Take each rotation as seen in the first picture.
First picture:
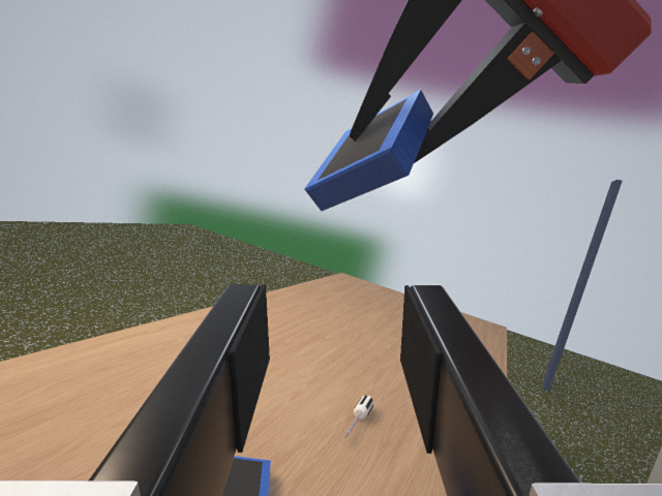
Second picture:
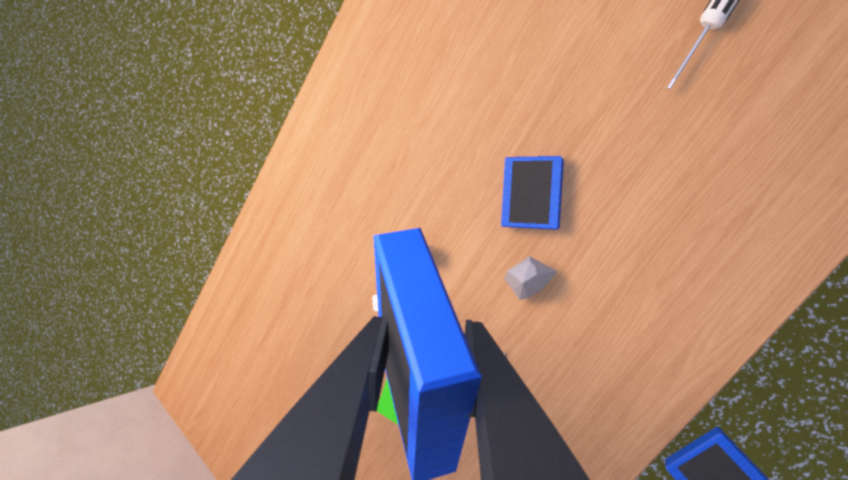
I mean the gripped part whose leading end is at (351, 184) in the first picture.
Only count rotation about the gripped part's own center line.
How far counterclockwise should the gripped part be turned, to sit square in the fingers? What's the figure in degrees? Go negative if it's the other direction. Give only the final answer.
+19
